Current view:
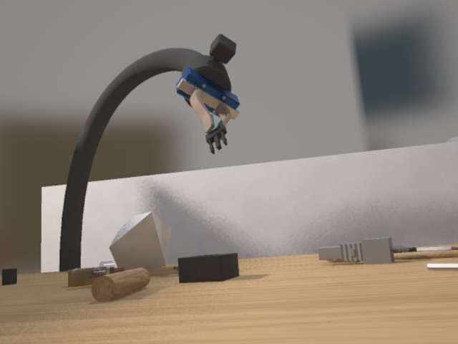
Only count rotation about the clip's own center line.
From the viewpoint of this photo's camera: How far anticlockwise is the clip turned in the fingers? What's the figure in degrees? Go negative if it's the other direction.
-19

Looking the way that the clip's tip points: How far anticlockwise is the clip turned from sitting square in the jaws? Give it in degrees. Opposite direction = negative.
19

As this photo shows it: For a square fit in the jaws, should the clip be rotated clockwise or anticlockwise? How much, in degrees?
Anticlockwise, 19°
